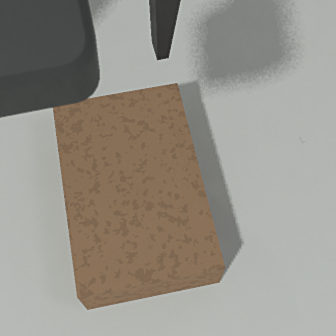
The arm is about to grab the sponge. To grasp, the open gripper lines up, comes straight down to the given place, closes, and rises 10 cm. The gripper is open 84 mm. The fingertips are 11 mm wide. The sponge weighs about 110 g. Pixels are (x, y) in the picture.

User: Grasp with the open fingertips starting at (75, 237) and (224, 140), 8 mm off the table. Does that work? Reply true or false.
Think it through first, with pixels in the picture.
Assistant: Way in: a finger hits the sponge at (69, 235).
Answer: false
